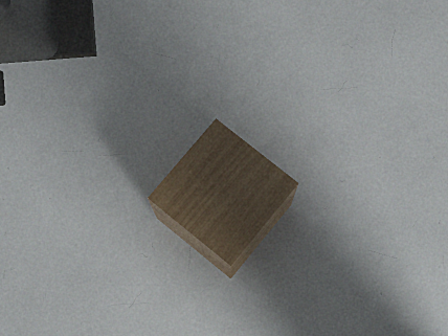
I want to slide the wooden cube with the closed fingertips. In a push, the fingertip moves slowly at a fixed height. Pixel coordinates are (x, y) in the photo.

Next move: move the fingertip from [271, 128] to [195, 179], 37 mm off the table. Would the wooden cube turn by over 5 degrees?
Yes
